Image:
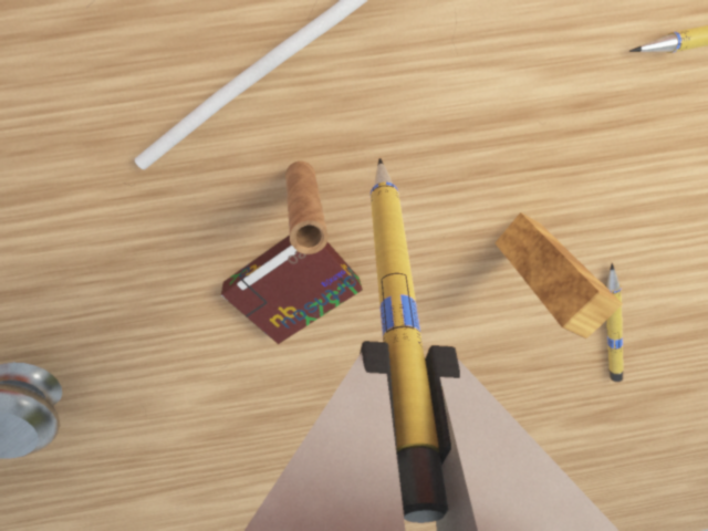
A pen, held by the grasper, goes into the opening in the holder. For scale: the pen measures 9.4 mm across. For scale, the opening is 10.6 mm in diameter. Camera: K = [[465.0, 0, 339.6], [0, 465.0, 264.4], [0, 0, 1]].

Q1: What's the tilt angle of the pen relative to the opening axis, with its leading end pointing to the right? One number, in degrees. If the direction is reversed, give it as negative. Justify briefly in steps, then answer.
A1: Leading end at [379, 159]
50 mm back along its center line: [391, 255]
If it were straight, that would be at [415, 224]
The difference has a component of 29.7 px to the left
At about 3.59 px/mm, that's 29.7 / 3.59 = 8.3 mm
Its tail end leans asin(8.3 / 50) = 10° that way, so its leading end points to the right
So: 10
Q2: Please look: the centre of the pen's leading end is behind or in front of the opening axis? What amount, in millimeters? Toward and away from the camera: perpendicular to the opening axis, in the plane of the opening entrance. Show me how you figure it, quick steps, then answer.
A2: Leading end at [379, 159], opening at [309, 237]
Gap along the axis ≈ 6.2 mm
Pushed straight in, it lands at [376, 153]
Its miss has a component of 61.0 px toward the viewer
Scale that way ≈ 2.32 px/mm
Offset = 61.0 / 2.32 = 26.3 mm
So: 26.3 mm in front
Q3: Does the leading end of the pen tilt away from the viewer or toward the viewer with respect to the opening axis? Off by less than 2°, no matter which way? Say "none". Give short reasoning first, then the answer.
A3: Leading end at [379, 159]
50 mm back along its center line: [391, 255]
If it were straight, that would be at [415, 224]
The difference has a component of 26.7 px away from the viewer
At about 2.99 px/mm, that's 26.7 / 2.99 = 8.9 mm
Its tail end leans asin(8.9 / 50) = 10° that way, so its leading end points toward the viewer
So: toward
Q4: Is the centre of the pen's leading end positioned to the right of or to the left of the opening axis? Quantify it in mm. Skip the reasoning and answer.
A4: 34.7 mm right
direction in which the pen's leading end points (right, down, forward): [-0.01, -0.72, 0.70]
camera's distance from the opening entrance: 19.1 cm
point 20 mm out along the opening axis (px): [312, 264]
